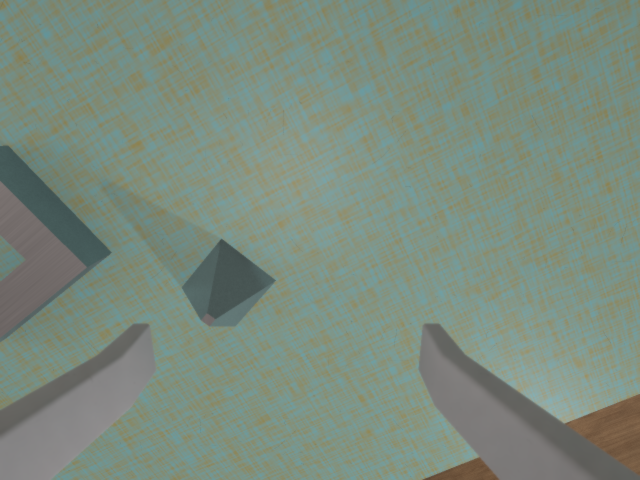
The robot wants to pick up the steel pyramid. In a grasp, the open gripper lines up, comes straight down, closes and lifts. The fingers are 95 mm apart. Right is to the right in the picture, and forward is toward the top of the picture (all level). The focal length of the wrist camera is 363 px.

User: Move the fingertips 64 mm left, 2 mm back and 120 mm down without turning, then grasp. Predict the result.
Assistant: The fingers miss it, and close on air.

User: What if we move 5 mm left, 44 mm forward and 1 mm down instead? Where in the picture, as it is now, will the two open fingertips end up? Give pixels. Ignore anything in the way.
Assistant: [121, 228] and [415, 229]

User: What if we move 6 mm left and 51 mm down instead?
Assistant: [185, 289] and [380, 289]
